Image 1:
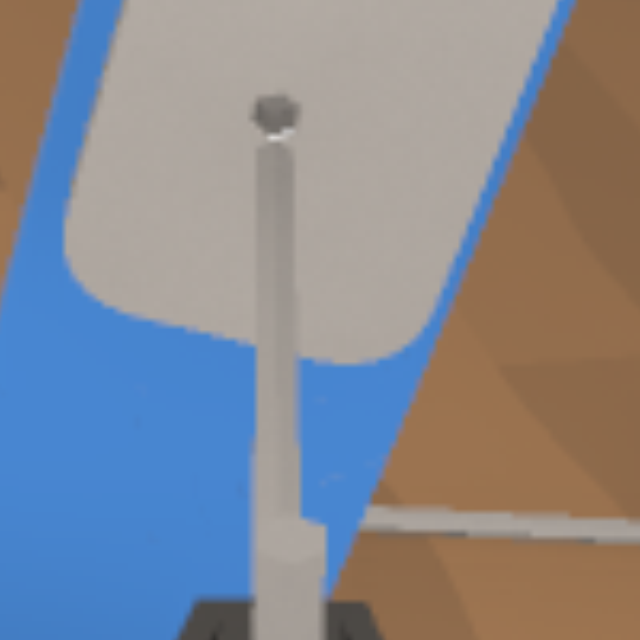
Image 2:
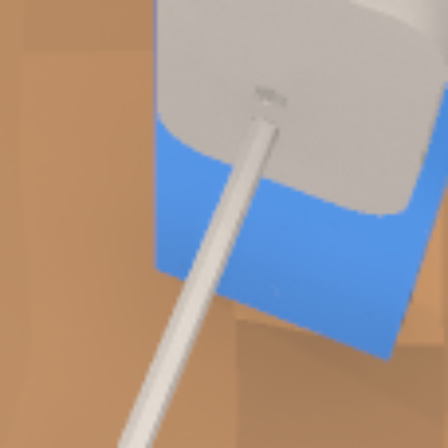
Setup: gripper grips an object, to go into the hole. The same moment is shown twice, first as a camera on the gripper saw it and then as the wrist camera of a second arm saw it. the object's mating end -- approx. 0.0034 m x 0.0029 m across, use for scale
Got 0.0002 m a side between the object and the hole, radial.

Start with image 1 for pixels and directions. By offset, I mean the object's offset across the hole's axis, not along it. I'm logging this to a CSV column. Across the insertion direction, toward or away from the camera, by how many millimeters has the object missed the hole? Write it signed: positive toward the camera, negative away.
-2.4
